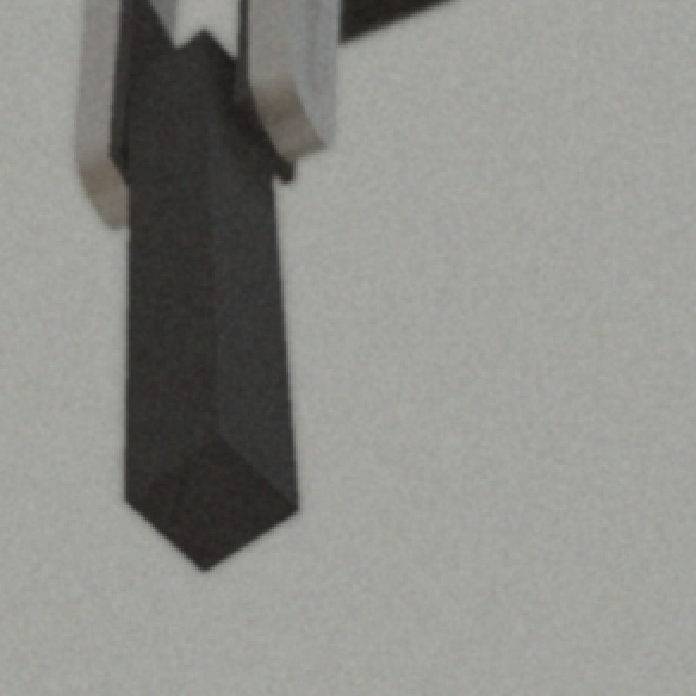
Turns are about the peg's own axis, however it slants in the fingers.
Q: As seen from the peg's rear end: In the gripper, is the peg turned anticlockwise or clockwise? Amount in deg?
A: 15° clockwise
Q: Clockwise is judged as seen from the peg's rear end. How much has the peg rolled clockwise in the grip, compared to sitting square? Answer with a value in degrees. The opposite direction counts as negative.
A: +15
